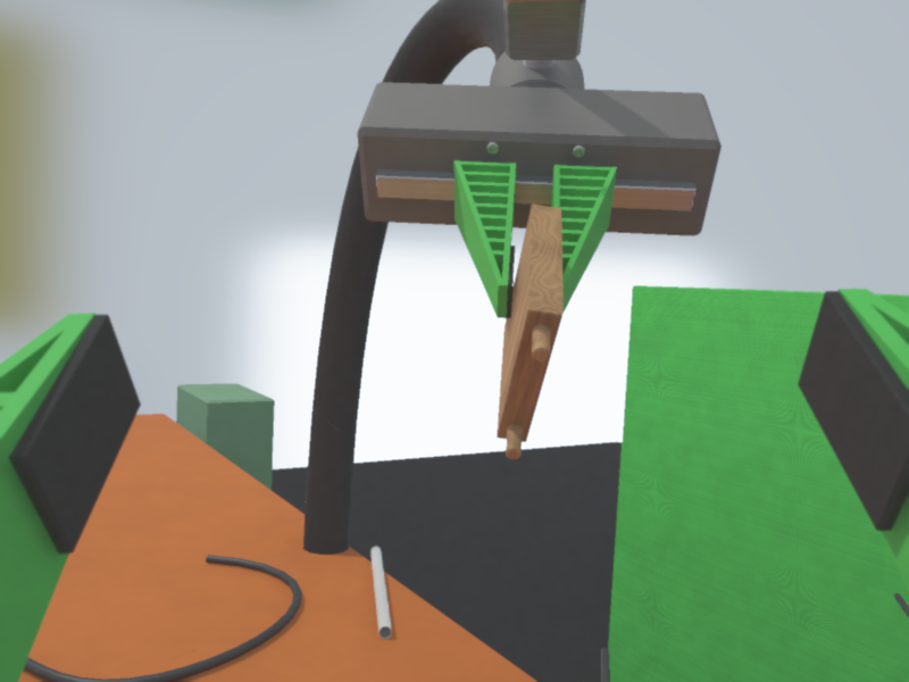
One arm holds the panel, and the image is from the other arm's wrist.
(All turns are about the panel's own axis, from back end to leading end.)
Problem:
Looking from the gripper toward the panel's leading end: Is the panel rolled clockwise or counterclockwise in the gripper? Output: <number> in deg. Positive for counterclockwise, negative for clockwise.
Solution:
7.7
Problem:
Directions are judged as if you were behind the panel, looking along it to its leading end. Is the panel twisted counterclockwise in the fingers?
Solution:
yes
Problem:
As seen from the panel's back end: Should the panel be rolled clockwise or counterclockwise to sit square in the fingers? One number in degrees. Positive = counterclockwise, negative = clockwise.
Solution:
-7.7
